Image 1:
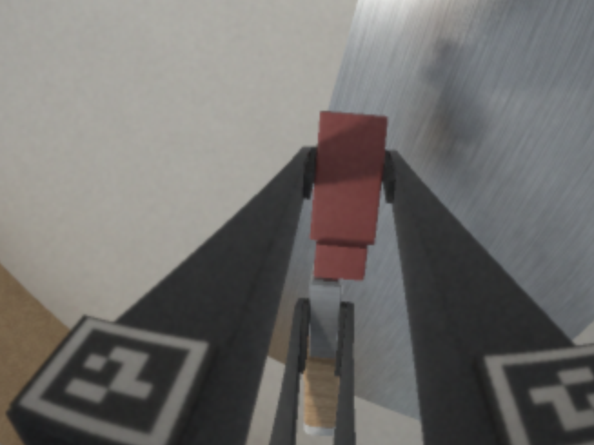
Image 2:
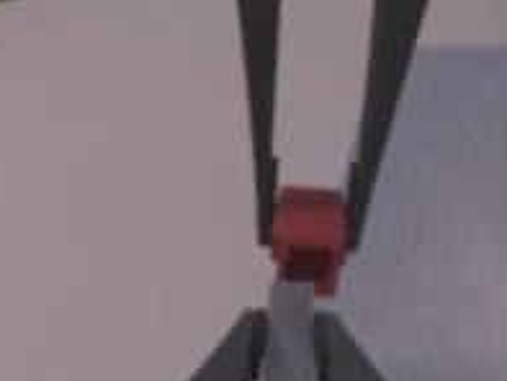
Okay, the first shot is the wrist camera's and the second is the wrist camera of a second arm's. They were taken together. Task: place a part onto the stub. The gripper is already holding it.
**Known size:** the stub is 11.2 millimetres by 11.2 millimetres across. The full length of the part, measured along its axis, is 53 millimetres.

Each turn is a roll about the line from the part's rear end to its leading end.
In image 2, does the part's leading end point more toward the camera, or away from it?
toward

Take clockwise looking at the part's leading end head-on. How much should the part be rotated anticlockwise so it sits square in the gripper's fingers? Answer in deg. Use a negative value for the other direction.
0
